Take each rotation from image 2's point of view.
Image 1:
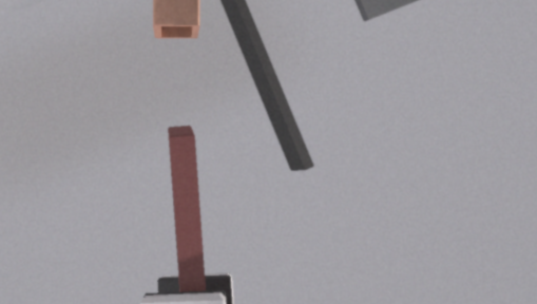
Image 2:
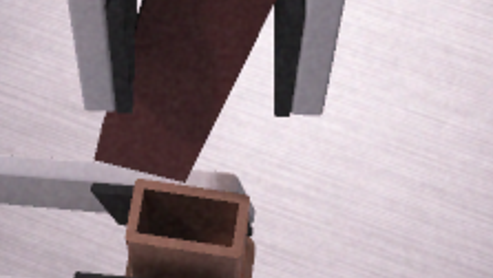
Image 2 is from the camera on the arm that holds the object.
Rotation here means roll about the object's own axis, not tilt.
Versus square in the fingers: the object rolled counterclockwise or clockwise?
Clockwise
